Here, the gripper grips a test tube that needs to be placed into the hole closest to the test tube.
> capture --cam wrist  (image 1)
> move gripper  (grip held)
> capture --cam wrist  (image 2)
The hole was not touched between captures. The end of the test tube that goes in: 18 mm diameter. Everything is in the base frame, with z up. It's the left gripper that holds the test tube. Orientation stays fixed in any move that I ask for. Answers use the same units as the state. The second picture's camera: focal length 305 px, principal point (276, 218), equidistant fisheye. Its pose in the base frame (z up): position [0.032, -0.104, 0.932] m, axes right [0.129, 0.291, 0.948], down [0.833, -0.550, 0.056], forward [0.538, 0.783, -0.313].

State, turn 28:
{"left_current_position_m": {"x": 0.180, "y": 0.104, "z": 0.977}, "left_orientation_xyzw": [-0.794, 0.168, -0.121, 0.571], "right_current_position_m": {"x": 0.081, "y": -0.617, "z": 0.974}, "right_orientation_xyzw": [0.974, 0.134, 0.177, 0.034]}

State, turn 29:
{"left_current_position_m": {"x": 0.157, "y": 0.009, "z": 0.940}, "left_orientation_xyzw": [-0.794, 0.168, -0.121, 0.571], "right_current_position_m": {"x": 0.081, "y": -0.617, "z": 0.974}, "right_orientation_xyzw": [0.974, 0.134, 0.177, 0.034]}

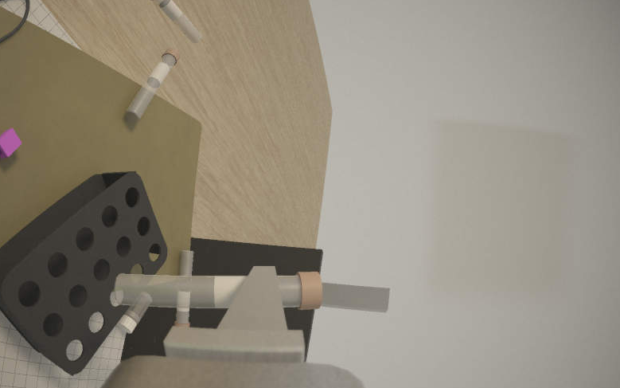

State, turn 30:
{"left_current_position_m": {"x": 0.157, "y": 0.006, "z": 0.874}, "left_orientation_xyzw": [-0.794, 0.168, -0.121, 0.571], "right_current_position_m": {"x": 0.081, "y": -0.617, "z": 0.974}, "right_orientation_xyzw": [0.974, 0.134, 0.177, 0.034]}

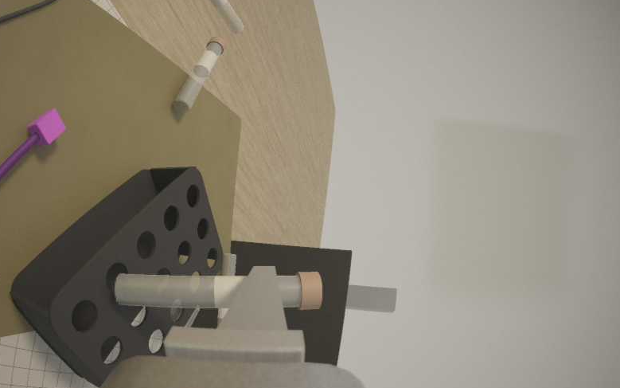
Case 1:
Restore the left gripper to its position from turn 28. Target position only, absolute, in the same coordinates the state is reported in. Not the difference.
{"x": 0.180, "y": 0.104, "z": 0.977}

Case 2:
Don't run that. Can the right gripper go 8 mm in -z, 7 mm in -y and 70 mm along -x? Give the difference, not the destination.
{"x": -0.070, "y": -0.007, "z": -0.008}
